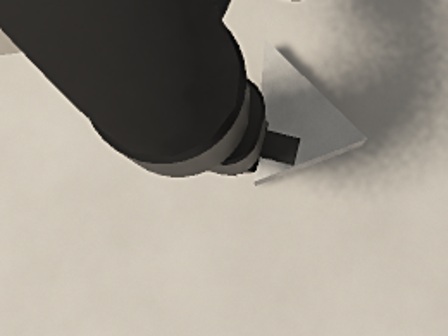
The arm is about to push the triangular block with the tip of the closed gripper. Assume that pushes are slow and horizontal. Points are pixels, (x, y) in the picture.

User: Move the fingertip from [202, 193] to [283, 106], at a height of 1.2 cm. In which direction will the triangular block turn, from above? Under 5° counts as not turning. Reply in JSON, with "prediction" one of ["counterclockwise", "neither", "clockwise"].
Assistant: {"prediction": "clockwise"}
